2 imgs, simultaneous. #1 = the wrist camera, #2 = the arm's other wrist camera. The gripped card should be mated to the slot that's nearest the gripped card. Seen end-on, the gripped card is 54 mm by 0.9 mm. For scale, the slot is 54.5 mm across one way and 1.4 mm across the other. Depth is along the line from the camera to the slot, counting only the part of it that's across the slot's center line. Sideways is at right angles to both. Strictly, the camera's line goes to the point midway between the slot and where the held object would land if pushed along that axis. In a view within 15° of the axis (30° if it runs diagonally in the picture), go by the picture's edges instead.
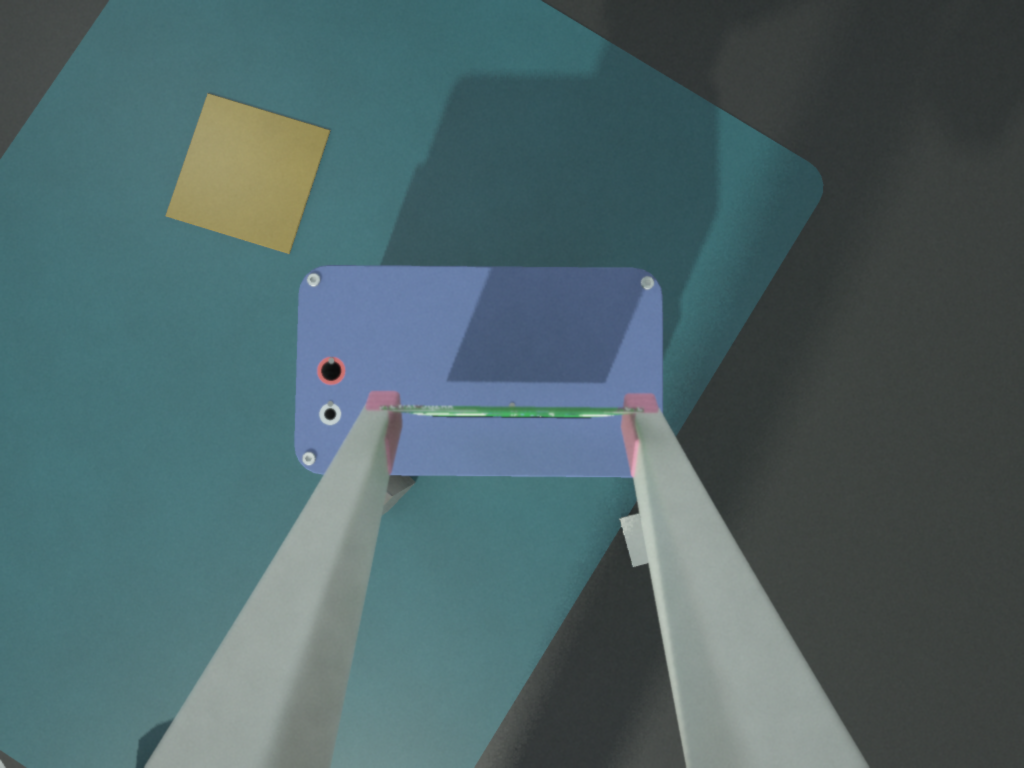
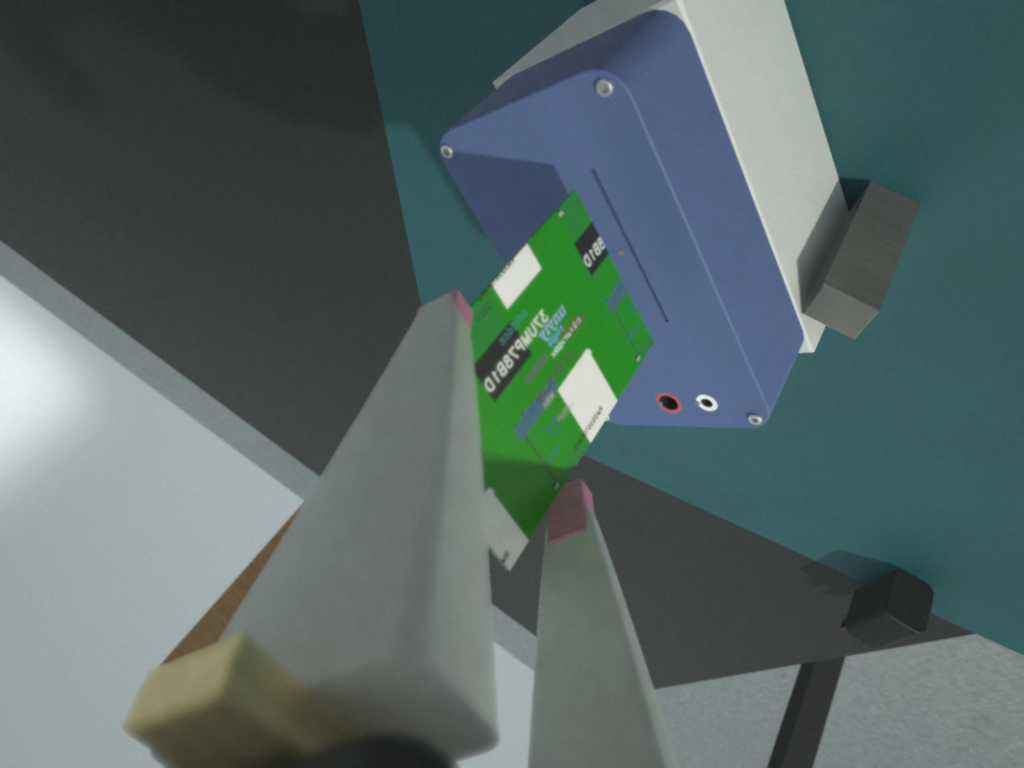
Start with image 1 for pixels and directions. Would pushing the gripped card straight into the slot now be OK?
Yes. It's lined up and straight, so guide it straight in.
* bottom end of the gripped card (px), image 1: (511,415)
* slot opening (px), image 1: (511,415)
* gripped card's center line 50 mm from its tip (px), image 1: (512,412)
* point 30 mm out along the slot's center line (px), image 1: (511,414)
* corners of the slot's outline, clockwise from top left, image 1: (435,413), (588,414), (588,418), (435,417)
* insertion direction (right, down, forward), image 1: [0.00, 0.06, 1.00]
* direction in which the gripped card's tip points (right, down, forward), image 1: [0.00, 0.06, 1.00]
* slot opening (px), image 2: (631,250)
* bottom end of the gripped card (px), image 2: (616,270)
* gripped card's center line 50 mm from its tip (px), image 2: (529,387)
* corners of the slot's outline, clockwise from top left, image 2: (591,172), (595,171), (667,319), (663,319)
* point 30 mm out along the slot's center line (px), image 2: (585,313)
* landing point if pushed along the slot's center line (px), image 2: (631,250)
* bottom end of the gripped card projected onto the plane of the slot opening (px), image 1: (511,415)
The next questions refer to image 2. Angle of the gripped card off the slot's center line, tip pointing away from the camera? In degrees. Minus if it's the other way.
0
